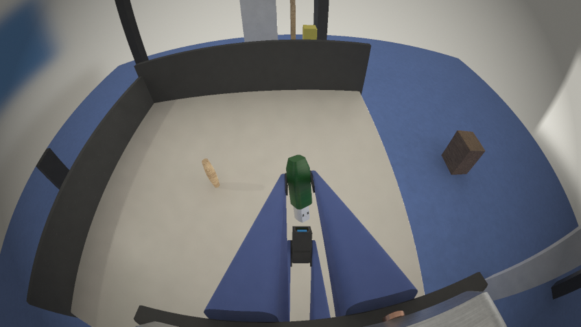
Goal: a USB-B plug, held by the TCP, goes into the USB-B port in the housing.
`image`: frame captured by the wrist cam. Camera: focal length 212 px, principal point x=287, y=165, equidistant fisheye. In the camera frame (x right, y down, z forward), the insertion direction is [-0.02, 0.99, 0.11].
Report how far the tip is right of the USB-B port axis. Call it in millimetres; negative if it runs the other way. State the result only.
0.2

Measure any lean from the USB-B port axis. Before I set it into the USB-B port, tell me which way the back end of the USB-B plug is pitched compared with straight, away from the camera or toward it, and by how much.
Toward the camera by 20°

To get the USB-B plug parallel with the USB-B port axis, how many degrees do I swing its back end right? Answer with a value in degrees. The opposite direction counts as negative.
6

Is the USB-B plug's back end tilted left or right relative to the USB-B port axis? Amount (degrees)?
Left, 6°

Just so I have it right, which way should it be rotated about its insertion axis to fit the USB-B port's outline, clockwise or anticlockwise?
Clockwise

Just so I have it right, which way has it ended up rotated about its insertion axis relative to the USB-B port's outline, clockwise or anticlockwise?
Anticlockwise

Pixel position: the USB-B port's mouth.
x=302, y=229

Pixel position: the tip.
x=302, y=218

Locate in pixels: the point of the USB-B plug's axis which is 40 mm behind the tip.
x=297, y=162

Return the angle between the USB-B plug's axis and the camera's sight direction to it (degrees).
50°

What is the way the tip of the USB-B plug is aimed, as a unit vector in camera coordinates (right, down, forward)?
[0.12, 0.90, 0.43]

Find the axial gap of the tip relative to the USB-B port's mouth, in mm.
8.5 mm

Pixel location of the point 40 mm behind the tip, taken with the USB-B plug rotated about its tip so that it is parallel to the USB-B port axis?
x=305, y=156

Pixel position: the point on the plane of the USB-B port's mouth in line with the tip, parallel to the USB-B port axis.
x=302, y=230
